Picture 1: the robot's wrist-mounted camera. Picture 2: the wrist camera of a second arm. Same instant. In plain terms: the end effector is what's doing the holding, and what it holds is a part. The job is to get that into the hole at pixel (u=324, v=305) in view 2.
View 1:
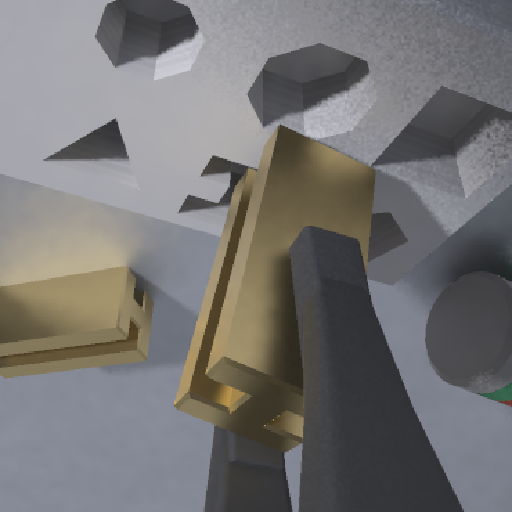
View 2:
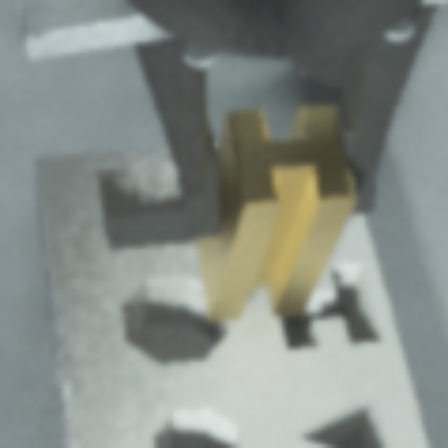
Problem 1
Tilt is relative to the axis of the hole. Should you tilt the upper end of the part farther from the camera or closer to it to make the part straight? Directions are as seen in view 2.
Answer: farther

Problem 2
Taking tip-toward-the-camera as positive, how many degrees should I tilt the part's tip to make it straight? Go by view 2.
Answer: 9 degrees

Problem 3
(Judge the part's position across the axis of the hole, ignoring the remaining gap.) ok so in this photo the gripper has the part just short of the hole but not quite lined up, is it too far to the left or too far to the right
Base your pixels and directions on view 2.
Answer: too far to the left

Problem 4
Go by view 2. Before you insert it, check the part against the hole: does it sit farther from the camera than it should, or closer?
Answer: Farther

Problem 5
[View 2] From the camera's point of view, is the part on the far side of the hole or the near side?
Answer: The far side

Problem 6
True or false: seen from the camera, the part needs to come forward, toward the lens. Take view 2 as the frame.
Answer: True

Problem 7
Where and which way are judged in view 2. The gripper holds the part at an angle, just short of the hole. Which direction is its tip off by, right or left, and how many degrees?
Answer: Left, 5 degrees

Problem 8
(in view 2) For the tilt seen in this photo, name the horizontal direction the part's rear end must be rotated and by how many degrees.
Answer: Left, 5°
